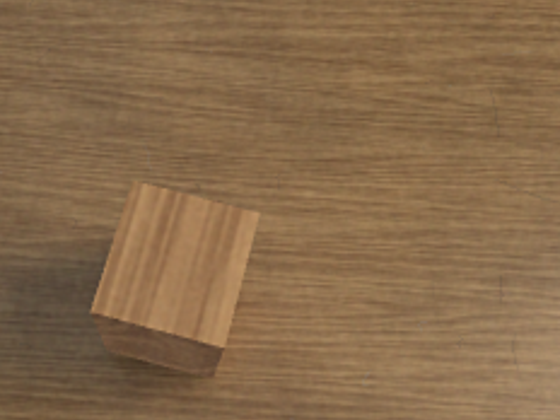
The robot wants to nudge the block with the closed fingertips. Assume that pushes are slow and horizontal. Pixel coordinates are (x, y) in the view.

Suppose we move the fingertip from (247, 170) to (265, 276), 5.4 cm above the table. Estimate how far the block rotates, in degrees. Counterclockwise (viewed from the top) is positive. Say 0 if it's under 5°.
-41
